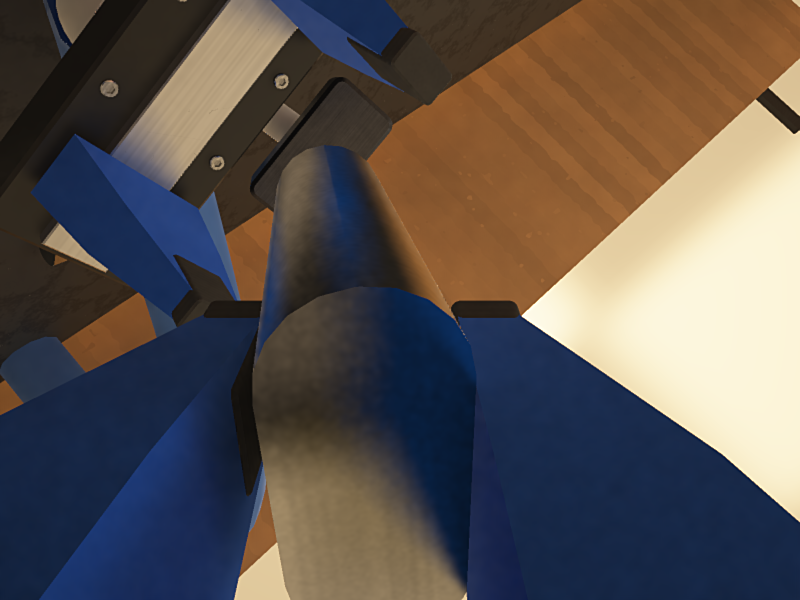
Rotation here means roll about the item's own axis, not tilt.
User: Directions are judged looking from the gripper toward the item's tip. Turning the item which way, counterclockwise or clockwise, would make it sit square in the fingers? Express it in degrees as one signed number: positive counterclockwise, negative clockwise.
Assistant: -3
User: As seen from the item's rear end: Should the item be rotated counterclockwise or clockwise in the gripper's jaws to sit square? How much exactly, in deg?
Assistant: 3 deg clockwise
